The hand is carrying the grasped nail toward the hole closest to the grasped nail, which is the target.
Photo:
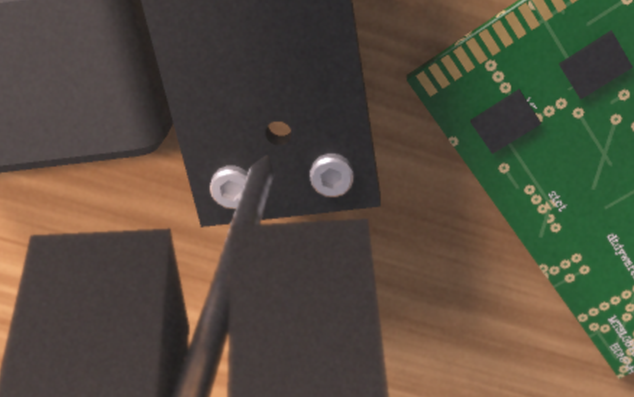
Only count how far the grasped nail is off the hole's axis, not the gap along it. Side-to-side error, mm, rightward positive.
-1 mm

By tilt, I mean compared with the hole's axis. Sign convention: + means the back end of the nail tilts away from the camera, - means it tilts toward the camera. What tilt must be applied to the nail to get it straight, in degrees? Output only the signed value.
-3
